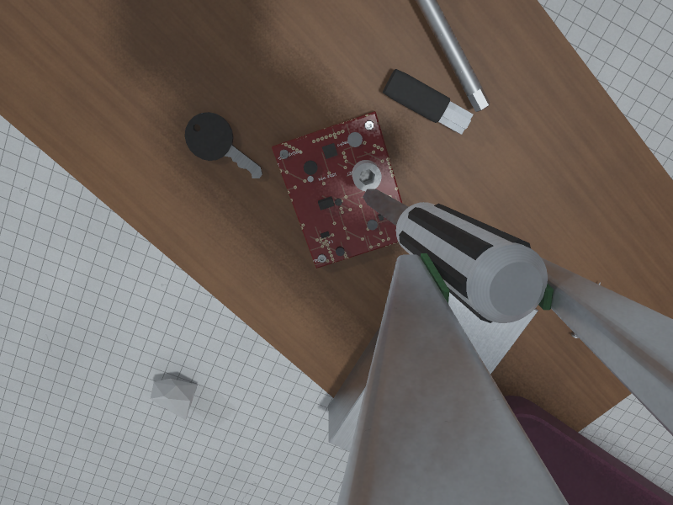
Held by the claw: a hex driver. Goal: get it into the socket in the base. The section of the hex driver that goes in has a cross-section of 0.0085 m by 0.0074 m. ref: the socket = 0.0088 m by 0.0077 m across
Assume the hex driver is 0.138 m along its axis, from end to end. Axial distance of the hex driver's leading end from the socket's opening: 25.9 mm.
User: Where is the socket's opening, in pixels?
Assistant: [367, 177]

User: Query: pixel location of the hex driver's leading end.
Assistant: [371, 196]

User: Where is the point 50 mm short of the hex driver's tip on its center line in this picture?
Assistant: [400, 215]

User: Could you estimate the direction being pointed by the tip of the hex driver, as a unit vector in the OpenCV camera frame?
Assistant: [-0.16, -0.25, 0.96]

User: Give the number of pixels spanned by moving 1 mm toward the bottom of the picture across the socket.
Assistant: 1.9

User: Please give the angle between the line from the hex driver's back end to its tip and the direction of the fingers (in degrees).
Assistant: 9°

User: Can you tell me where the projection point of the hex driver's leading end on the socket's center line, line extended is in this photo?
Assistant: [371, 187]

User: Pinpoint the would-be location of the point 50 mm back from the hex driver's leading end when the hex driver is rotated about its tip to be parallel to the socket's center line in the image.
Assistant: [382, 224]

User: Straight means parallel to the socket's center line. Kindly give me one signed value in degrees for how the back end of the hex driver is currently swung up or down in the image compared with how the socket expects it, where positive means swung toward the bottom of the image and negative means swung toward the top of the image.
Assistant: -4°

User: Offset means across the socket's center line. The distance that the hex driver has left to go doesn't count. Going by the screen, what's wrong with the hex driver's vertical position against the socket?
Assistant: It's low

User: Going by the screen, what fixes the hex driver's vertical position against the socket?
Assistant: Bring it higher

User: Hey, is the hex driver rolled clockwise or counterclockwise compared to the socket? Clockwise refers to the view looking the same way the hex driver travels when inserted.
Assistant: clockwise

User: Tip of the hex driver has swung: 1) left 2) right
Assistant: 1

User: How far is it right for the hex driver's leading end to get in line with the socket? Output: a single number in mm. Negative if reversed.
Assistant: 0

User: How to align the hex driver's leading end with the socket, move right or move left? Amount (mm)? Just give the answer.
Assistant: 0 mm
